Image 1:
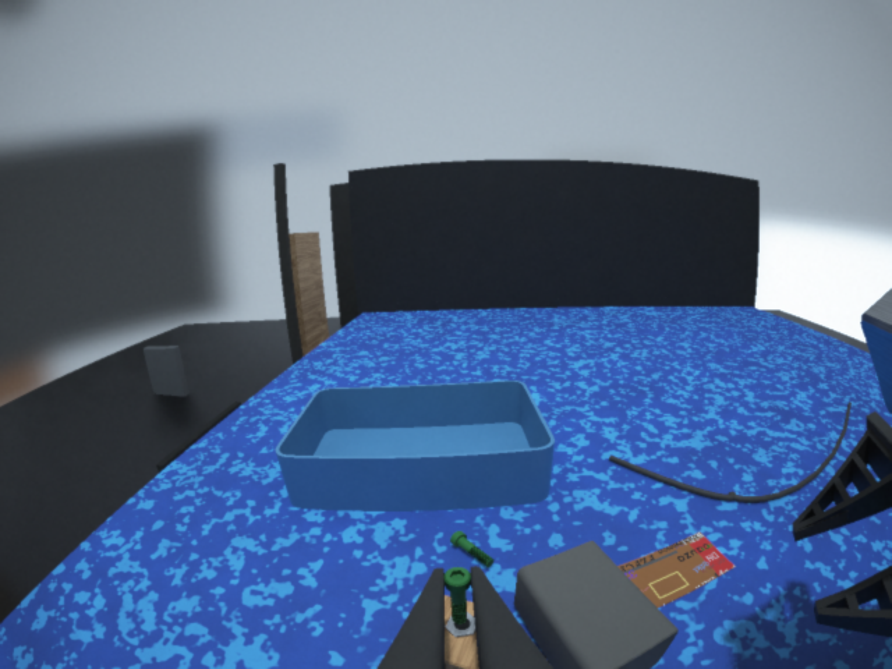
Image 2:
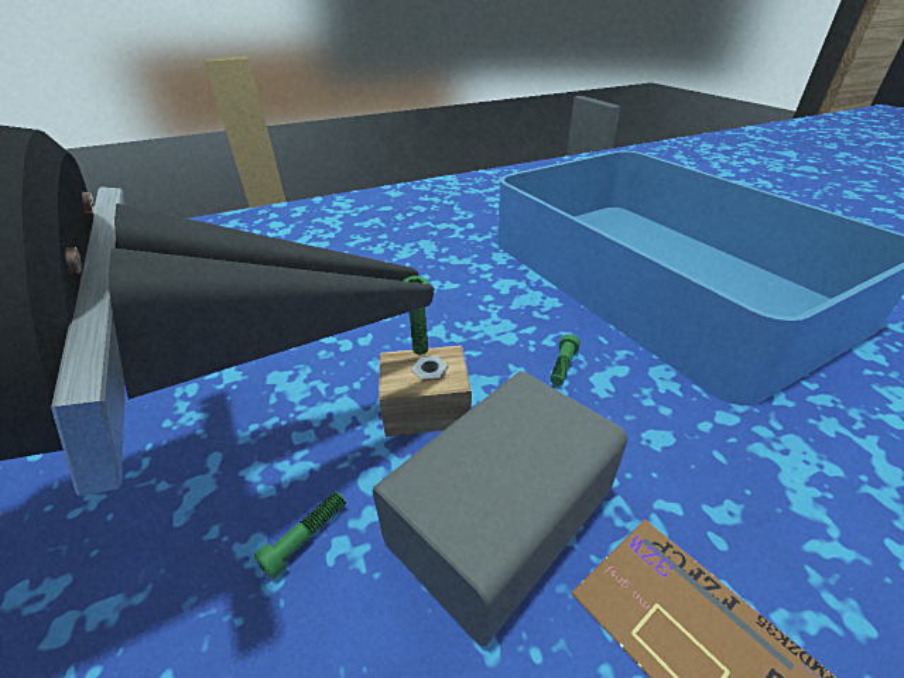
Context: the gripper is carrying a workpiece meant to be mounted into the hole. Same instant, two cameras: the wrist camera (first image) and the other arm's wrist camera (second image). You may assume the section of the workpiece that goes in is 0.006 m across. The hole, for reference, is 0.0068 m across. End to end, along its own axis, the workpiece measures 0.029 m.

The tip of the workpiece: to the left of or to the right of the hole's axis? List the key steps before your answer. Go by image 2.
Tip at (420, 350), hole at (429, 366)
Gap along the axis ≈ 8.5 mm
Pushed straight in, it lands at (422, 367)
Its miss has a component of 7.9 px left
Scale that way ≈ 2.63 px/mm
Offset = 7.9 / 2.63 = 3.0 mm
=> left

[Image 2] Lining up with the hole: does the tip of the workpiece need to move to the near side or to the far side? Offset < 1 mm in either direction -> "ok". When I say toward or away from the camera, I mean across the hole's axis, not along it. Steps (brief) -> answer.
Image 2: tip at (420, 350), hole at (429, 366)
Image 1: tip at (459, 618), hole at (462, 623)
Let g be the gap along the axis, d the offset away from image 2's camera, and s the offset to the right in image 2
s ≈ -3.0 mm
In image 2 it looks 6.2 mm out along the axis: 0.75 g + 0.66 d + 0.01 s = 6.2
In image 1 it looks -1.0 mm across the axis (right is positive): -0.92 d + 0.39 s = -1.0
Solving: g = 8.5 mm, d = -0.2 mm
=> ok

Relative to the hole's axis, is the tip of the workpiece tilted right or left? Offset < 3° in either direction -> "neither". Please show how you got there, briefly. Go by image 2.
Tip at (420, 350)
20 mm back along its center line: (416, 305)
If it were straight, that would be at (416, 305)
The difference has a component of 0.0 px left
At about 2.94 px/mm, that's 0.0 / 2.94 = 0.0 mm
Its rear end leans asin(0.0 / 20) = 0° that way
=> neither

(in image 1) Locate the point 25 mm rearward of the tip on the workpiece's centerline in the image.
(457, 582)

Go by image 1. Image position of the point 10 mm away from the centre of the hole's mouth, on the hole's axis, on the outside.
(461, 611)

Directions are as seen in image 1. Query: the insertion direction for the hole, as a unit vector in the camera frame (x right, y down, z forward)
[0.05, 0.97, 0.26]

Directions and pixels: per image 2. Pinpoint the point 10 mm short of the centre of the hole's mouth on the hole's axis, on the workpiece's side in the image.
(428, 346)

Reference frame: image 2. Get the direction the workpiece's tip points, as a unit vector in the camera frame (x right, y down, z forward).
[0.02, 0.79, 0.62]

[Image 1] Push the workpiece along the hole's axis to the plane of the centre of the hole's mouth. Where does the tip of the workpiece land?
(460, 629)
